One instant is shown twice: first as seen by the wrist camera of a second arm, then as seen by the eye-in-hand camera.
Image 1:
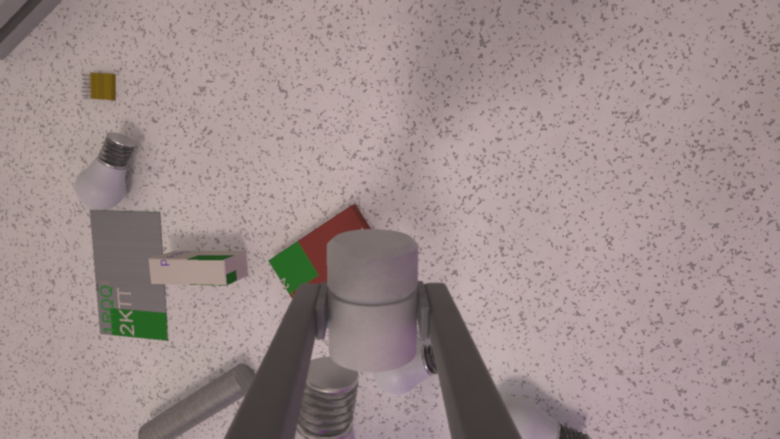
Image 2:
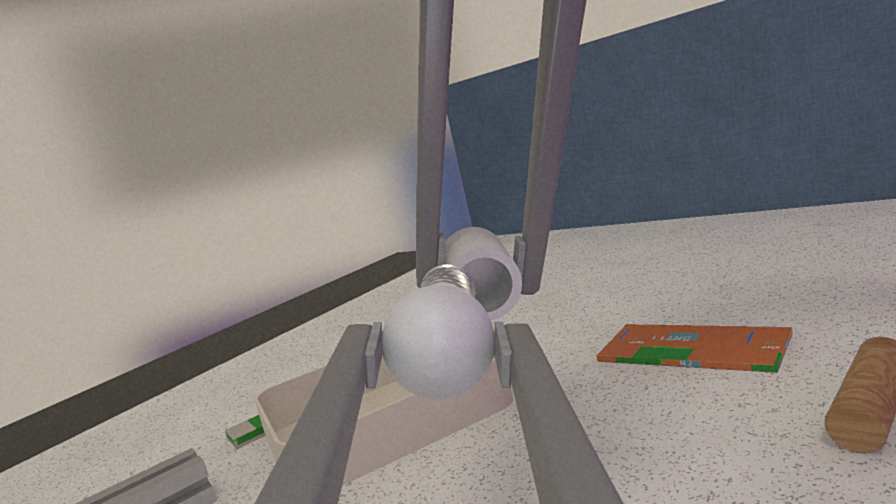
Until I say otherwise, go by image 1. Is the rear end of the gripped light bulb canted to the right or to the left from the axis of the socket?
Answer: Left
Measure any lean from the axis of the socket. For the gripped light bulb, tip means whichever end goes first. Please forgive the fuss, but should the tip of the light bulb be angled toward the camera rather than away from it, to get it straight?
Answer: No
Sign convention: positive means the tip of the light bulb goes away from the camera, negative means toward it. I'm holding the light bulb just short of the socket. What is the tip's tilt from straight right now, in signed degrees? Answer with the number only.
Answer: -4.3
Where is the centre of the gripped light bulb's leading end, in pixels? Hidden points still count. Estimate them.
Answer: (330, 372)
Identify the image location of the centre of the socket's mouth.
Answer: (372, 350)
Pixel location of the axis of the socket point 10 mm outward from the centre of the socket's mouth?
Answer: (372, 382)
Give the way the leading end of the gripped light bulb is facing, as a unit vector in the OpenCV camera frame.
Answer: [0.15, -0.95, -0.28]
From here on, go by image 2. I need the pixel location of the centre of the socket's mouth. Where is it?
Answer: (483, 285)
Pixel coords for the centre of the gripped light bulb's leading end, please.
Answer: (448, 289)
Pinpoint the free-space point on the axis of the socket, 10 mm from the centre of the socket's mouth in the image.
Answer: (488, 295)
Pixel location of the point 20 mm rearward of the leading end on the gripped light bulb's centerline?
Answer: (443, 316)
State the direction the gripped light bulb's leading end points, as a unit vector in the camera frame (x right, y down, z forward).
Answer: [0.07, -0.31, 0.95]
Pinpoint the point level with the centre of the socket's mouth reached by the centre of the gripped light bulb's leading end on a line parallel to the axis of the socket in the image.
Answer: (446, 282)
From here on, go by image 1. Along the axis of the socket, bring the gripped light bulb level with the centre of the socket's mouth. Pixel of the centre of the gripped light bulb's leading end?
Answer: (330, 351)
